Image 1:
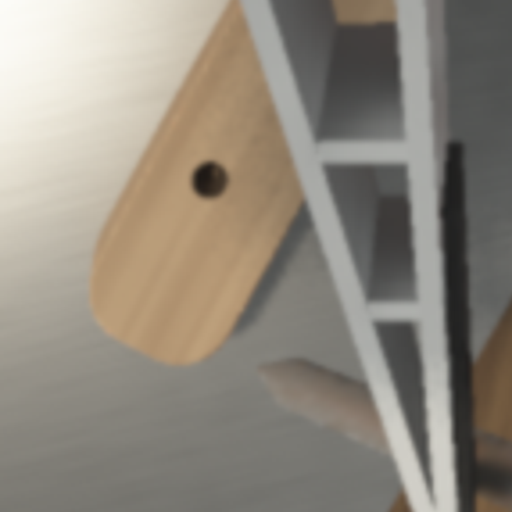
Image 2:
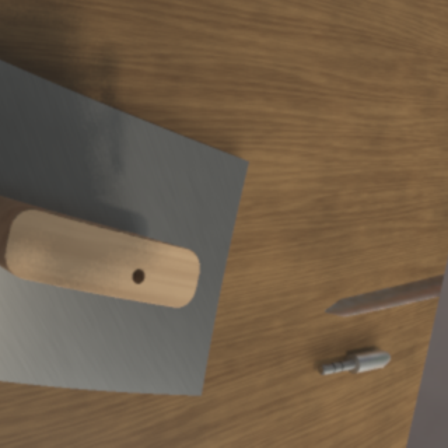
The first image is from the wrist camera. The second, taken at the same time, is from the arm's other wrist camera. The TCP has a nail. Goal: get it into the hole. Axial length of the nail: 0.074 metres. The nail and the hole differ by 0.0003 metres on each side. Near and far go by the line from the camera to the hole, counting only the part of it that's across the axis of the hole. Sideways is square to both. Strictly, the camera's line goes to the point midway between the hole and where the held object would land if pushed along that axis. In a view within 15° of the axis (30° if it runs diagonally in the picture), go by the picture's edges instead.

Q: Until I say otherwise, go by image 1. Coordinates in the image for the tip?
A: [260, 368]
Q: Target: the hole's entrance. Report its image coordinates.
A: [209, 180]
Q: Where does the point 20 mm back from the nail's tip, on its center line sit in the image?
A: [350, 406]
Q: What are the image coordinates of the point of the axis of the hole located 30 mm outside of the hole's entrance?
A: [218, 202]
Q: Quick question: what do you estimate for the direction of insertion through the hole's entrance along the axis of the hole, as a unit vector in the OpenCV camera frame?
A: [-0.23, -0.29, 0.93]
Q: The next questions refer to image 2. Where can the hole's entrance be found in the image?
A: [138, 276]
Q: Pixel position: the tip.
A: [325, 311]
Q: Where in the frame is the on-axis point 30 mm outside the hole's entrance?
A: [184, 293]
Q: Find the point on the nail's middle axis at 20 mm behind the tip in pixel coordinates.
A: [372, 301]
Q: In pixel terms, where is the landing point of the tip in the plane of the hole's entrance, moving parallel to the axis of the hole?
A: [161, 262]
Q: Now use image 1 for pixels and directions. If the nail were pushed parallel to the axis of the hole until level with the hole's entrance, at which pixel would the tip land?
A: [220, 252]
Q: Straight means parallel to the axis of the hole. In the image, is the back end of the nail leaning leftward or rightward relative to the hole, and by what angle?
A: Rightward, 21.1°
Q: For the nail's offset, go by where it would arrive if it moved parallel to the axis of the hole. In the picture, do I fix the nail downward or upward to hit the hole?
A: Fix it upward in the picture.
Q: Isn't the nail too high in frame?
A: No
